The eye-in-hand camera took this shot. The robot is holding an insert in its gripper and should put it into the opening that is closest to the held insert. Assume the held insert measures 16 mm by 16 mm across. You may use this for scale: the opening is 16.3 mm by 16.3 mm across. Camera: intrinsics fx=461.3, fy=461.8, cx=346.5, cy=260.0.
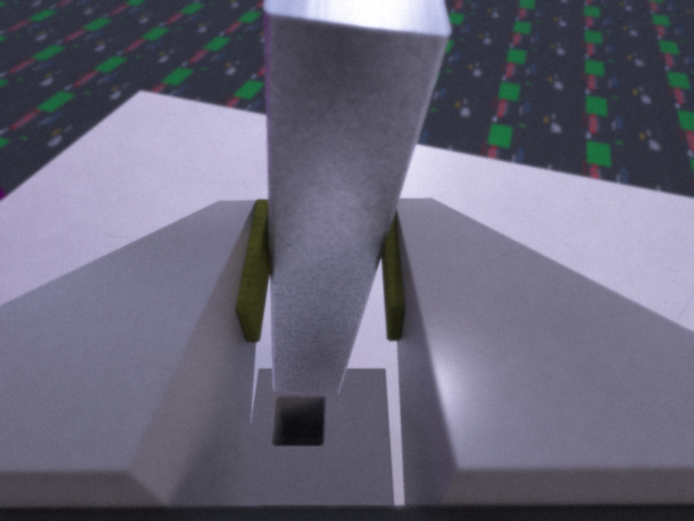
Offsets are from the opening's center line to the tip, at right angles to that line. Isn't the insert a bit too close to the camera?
Yes
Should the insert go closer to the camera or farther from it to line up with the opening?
Farther
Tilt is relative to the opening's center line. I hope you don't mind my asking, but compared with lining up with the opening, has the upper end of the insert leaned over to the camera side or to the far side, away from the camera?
Camera side
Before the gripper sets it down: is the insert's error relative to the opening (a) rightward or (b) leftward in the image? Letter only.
a
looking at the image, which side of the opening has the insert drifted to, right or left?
right
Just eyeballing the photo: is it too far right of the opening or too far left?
It's too far right.
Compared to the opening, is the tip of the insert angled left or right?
Left.
